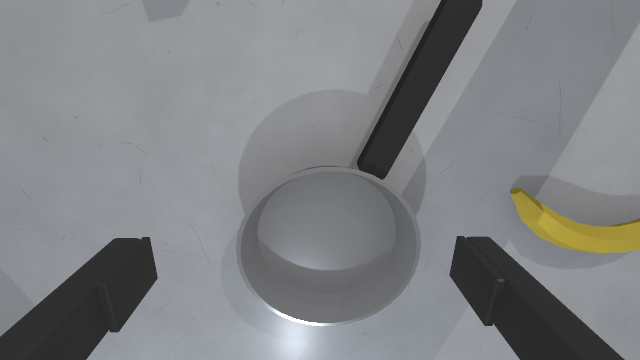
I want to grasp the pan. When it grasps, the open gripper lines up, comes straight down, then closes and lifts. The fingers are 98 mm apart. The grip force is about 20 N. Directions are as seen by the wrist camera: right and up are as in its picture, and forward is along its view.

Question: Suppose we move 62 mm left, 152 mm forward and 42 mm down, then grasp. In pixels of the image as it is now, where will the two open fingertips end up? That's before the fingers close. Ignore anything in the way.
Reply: (179, 260) and (298, 259)

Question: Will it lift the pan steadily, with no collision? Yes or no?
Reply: No
